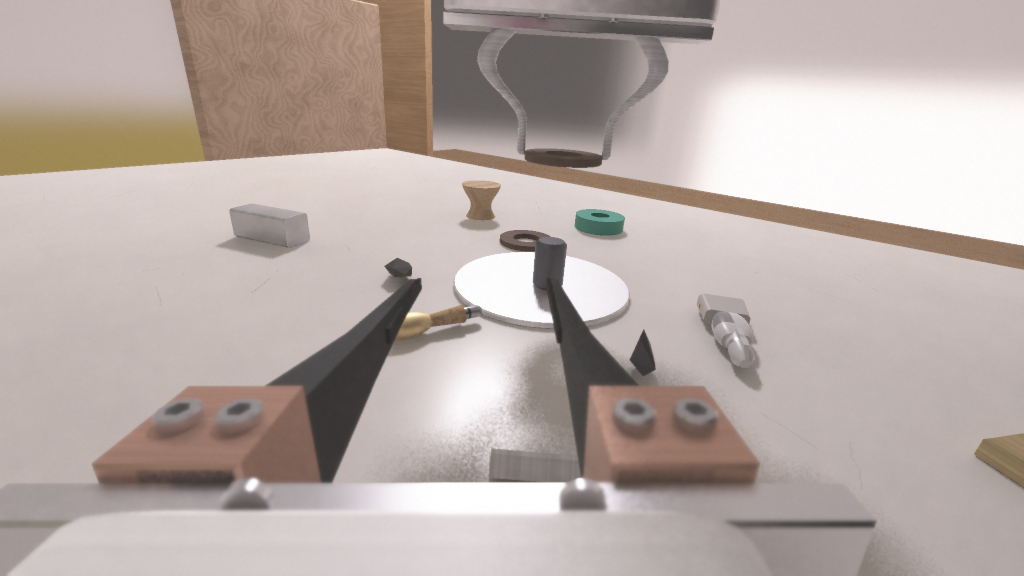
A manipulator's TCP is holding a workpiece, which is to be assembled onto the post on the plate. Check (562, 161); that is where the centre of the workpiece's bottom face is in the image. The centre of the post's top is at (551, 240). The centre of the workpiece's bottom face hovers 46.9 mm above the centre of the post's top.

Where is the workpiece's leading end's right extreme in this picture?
(601, 164)

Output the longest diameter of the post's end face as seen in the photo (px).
25 px

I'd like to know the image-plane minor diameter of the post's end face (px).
8 px

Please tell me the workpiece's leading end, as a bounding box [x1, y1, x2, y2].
[524, 155, 601, 168]

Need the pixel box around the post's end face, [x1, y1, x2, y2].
[539, 236, 564, 244]

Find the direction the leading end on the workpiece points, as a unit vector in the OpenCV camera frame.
[-0.06, 0.91, 0.40]

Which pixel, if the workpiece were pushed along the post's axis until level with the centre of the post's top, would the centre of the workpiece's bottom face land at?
(555, 238)
